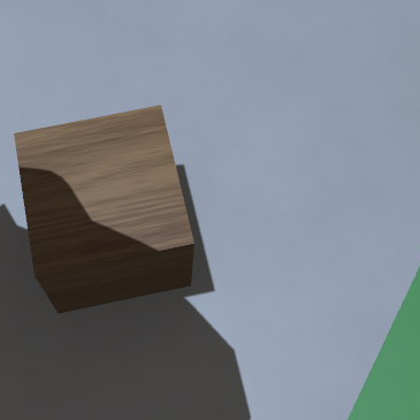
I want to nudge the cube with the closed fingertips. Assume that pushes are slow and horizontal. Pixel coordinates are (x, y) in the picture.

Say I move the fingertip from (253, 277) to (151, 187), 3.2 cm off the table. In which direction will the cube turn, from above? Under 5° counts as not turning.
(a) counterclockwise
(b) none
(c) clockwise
a
